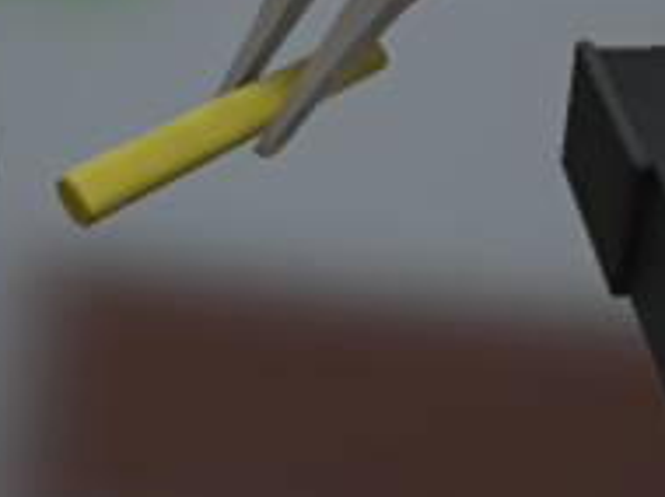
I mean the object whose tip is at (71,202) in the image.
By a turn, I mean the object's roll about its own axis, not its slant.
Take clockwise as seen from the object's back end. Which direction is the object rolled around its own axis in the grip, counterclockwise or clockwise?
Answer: Counterclockwise
